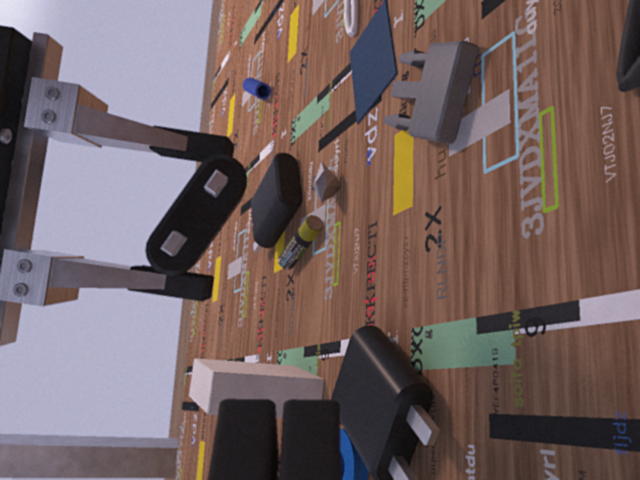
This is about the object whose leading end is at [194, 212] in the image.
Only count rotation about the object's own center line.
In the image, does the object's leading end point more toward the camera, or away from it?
Toward

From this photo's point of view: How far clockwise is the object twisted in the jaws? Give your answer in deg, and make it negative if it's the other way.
26.0

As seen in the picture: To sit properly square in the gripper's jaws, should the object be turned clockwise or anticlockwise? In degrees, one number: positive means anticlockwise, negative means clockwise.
26.0

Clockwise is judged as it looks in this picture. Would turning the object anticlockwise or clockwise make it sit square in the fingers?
Anticlockwise
